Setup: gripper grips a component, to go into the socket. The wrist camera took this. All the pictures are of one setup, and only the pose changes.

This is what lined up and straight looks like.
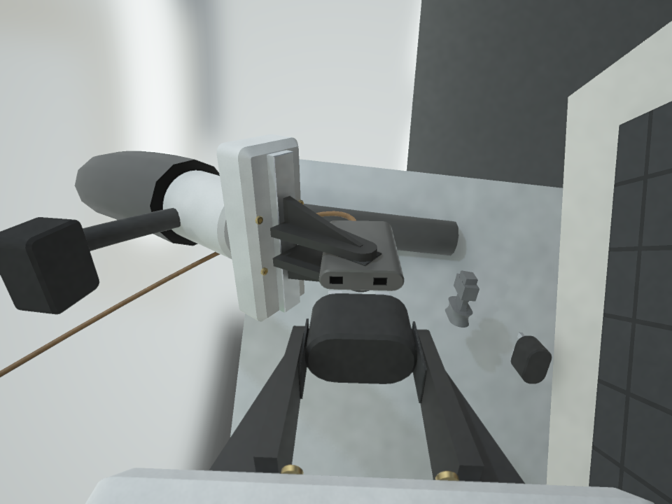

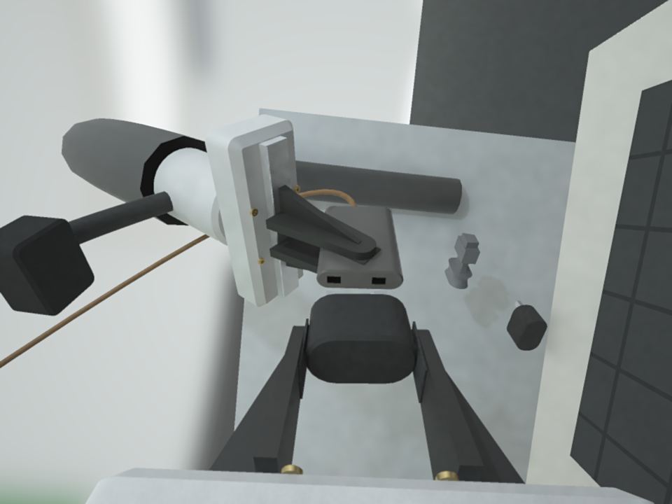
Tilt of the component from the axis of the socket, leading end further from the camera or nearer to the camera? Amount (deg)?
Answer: 7.5° further
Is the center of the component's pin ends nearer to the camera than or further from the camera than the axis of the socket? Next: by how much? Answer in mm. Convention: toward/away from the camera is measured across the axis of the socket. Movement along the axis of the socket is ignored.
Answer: 0.0 mm
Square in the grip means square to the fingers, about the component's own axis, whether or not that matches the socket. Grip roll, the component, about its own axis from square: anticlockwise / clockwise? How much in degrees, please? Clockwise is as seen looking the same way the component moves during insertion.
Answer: 0.1° anticlockwise
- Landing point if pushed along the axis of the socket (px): (356,280)
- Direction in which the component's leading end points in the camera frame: [0.01, -0.48, 0.88]

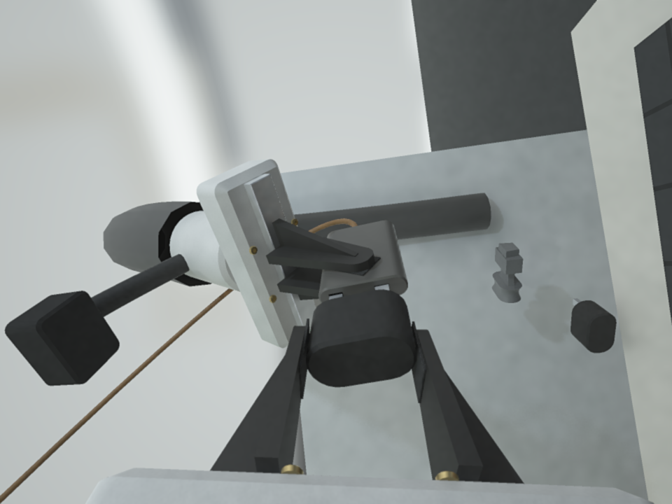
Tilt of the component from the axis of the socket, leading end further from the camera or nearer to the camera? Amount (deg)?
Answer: 0.8° nearer
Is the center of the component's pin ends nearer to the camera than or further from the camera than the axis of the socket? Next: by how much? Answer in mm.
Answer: 0.0 mm
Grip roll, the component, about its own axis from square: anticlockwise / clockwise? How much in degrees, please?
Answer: 16.6° anticlockwise
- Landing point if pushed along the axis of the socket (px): (359,292)
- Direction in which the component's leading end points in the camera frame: [0.05, -0.49, 0.87]

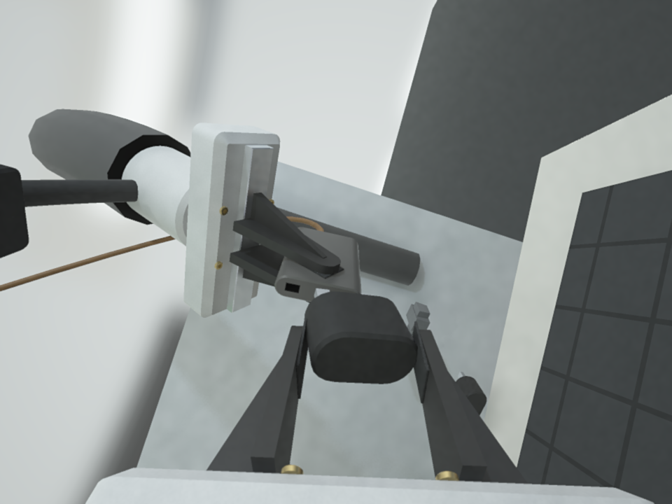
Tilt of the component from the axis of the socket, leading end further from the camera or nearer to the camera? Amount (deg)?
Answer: 2.0° nearer
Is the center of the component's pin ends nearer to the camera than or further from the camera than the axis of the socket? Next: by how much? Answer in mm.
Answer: 2.1 mm nearer
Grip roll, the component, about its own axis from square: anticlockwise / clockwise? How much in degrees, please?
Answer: 13.9° clockwise
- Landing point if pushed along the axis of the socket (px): (344,291)
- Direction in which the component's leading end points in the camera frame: [-0.17, -0.46, 0.87]

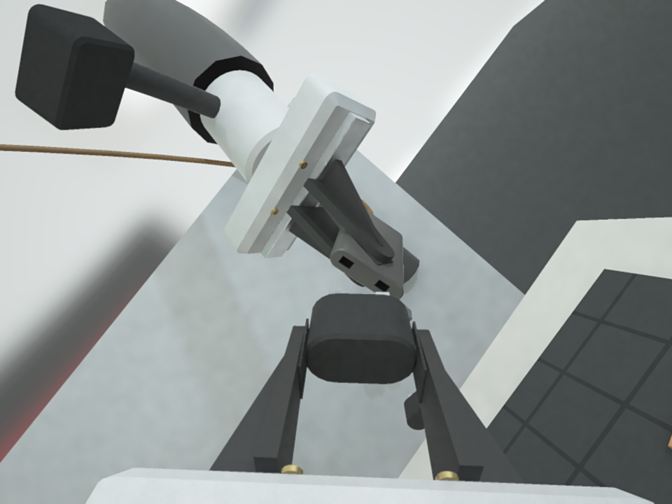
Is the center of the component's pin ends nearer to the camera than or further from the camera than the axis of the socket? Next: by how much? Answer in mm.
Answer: 3.0 mm further
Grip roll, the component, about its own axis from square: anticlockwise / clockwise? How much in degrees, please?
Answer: 0.0°
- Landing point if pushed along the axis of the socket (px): (361,279)
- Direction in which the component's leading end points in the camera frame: [0.04, -0.46, 0.88]

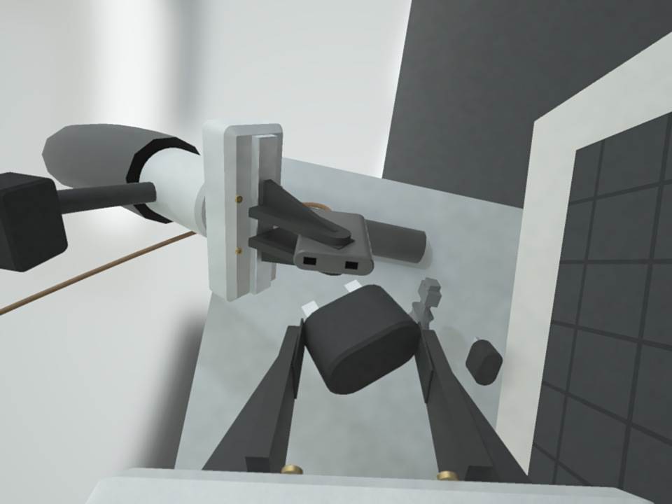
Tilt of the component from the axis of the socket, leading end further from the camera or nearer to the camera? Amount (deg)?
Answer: 3.1° nearer
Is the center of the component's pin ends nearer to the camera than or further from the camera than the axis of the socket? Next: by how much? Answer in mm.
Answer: 3.1 mm further
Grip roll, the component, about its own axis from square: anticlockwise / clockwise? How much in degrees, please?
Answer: 14.6° anticlockwise
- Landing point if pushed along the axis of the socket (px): (330,268)
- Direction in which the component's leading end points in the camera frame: [-0.42, -0.46, 0.78]
